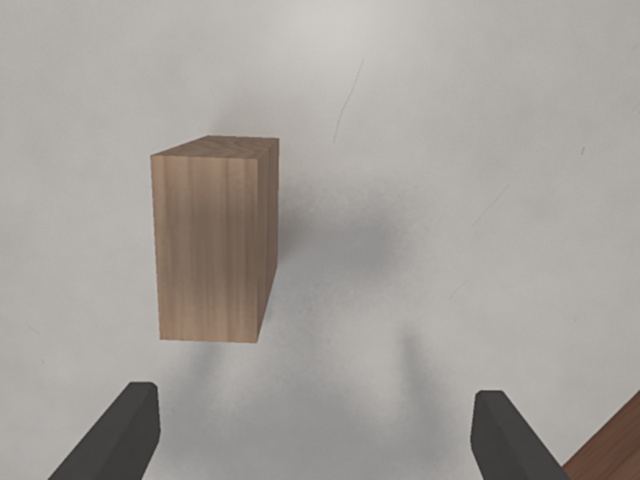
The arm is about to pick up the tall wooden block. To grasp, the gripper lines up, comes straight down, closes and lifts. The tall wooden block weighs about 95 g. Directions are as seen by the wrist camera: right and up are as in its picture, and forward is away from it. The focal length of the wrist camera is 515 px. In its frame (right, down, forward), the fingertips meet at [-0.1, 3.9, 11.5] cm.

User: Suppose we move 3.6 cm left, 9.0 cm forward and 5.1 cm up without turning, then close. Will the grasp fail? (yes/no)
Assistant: no

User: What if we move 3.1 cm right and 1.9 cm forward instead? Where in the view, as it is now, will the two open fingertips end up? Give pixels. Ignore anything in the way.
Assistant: [300, 387] and [569, 393]

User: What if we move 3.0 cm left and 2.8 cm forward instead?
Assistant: [84, 376] and [335, 382]

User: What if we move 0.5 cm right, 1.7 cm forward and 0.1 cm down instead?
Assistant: [201, 390] and [474, 396]
